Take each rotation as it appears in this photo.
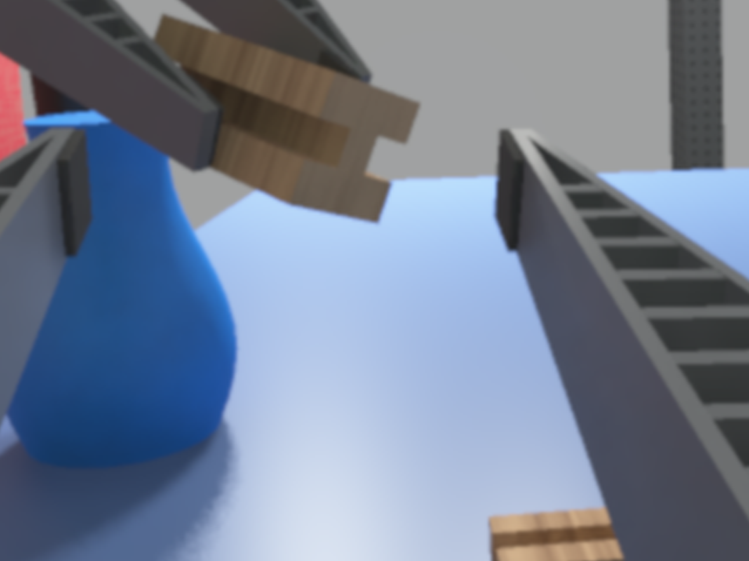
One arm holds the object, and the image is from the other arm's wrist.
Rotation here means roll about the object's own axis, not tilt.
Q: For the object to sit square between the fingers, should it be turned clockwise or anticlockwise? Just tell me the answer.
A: anticlockwise

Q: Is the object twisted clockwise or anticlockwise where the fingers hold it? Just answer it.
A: clockwise
